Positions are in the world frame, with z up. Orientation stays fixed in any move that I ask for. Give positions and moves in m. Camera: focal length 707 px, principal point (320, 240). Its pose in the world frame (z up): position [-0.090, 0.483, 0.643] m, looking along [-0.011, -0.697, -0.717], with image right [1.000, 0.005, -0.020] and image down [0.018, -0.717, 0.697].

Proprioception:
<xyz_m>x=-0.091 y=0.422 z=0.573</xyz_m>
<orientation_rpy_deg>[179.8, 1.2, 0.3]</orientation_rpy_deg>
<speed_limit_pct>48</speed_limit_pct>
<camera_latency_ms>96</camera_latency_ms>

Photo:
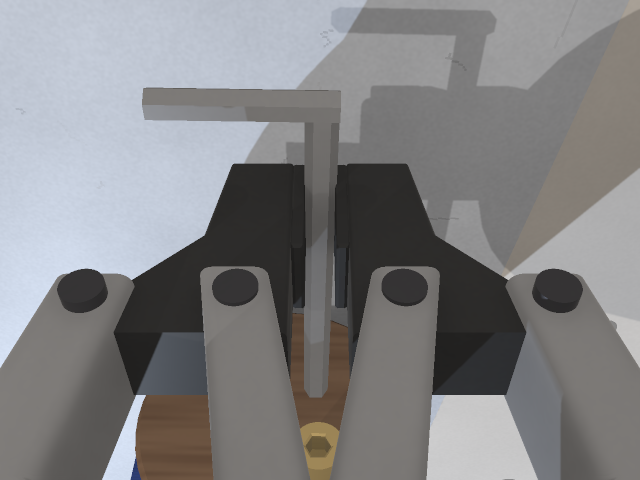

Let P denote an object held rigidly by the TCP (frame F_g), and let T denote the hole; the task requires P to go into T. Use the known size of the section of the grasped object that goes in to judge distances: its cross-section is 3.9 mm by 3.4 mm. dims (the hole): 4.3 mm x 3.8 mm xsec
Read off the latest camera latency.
96 ms
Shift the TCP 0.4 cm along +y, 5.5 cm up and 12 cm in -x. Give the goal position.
x=-0.211 y=0.426 z=0.628
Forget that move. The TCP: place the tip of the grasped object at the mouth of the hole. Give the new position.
x=-0.090 y=0.414 z=0.579
